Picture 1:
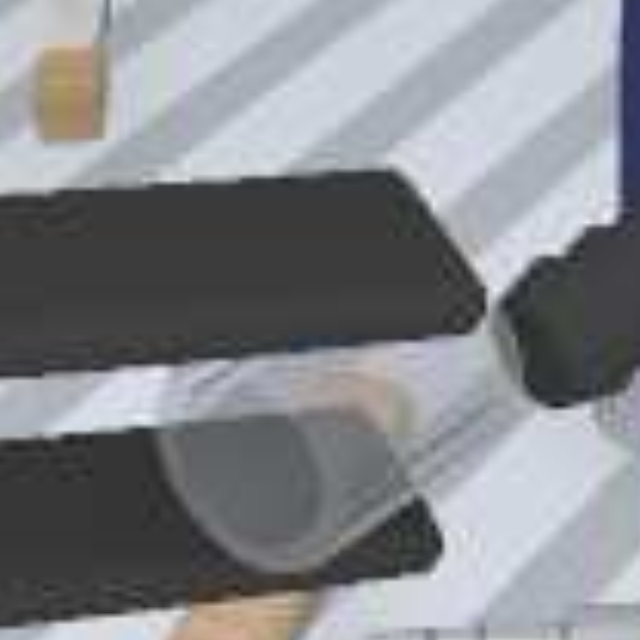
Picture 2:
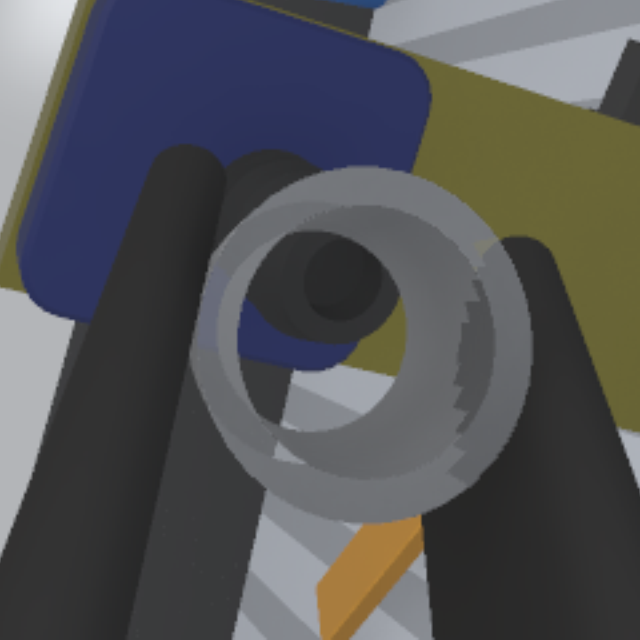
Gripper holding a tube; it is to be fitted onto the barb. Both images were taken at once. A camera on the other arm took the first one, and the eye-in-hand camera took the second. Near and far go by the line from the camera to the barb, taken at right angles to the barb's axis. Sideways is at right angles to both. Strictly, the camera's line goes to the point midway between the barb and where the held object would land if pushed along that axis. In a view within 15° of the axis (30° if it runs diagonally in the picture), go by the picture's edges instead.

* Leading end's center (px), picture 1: (430, 347)
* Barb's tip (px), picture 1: (530, 355)
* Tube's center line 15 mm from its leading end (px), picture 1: (332, 410)
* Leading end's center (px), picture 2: (312, 328)
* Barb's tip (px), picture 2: (343, 279)
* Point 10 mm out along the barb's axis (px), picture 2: (381, 311)
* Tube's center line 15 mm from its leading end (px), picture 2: (339, 333)
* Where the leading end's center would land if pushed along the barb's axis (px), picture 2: (279, 294)
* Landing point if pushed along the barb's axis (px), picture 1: (511, 299)
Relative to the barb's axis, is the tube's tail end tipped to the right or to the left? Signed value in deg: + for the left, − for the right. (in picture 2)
10
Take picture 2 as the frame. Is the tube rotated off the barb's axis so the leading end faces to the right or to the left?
Right
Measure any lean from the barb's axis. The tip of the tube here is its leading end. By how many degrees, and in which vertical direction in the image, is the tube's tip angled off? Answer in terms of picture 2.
17° down
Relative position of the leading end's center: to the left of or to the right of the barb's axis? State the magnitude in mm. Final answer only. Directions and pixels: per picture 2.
6.3 mm left
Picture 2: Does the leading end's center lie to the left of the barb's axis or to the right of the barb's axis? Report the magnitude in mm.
6.3 mm left
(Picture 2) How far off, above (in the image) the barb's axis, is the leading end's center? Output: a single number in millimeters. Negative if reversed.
-0.8
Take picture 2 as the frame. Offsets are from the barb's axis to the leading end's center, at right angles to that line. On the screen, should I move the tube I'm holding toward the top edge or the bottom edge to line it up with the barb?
top
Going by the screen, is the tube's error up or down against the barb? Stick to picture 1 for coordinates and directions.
The error is up on the screen.
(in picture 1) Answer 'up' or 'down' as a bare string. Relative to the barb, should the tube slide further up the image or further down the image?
down
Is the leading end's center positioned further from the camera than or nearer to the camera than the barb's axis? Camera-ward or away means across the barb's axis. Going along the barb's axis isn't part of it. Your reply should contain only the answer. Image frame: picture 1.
Nearer
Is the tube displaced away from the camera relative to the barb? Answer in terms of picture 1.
No
